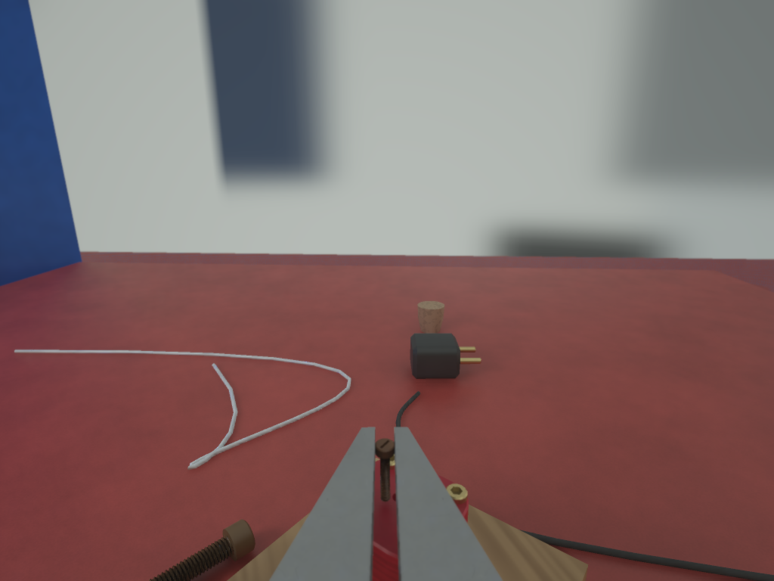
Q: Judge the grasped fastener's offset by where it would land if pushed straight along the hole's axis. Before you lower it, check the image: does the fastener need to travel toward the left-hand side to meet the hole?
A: No

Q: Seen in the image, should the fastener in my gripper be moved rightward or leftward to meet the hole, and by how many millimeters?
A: Rightward, 4 mm

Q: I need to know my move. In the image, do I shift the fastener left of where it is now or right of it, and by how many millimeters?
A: Right of it, 4 mm

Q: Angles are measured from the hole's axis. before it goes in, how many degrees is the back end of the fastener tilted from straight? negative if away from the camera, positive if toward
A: +4°

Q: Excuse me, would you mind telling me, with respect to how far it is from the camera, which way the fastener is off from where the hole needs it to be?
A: Too near the camera

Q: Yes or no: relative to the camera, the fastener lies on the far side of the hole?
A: No

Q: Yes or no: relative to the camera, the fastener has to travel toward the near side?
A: No
